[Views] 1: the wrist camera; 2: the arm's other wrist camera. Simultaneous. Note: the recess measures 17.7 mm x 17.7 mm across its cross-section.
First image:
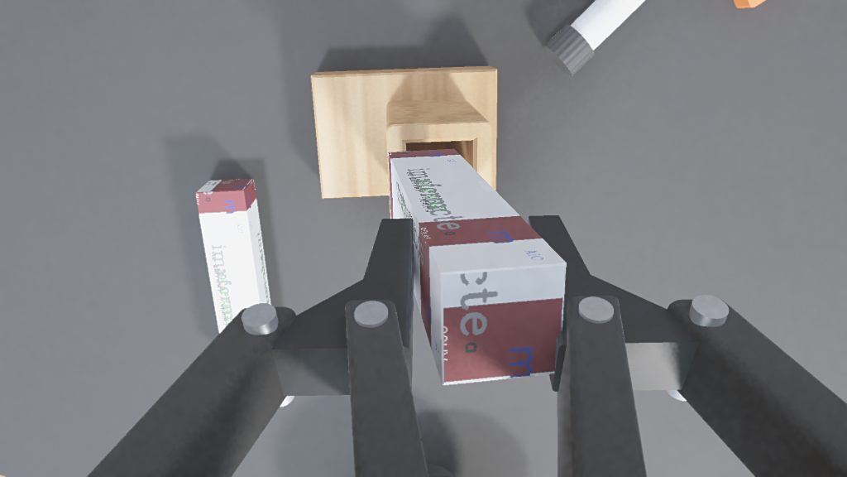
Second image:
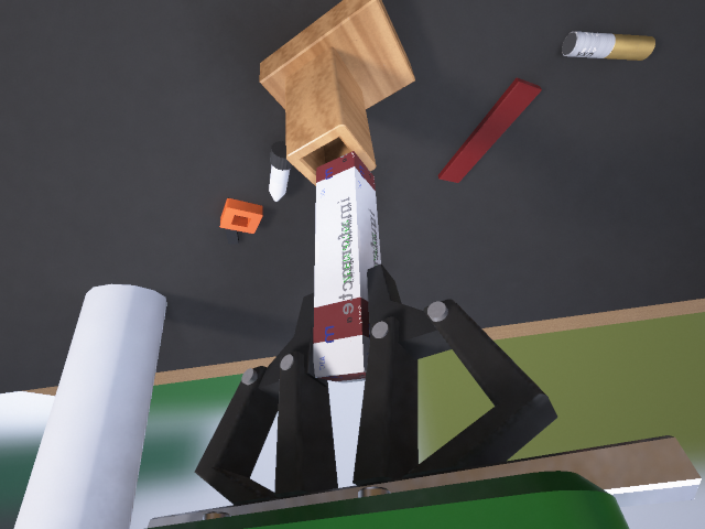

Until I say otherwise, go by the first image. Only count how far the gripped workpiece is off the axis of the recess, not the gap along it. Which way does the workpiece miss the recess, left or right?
left
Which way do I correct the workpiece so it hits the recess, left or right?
right
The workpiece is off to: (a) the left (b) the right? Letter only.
a
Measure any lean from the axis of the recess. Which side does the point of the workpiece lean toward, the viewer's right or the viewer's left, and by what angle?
The viewer's left, 5°
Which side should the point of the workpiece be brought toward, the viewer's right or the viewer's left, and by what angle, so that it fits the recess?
The viewer's right, 5°
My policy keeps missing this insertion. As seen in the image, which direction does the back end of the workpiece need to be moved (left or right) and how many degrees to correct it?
Left, 5 degrees
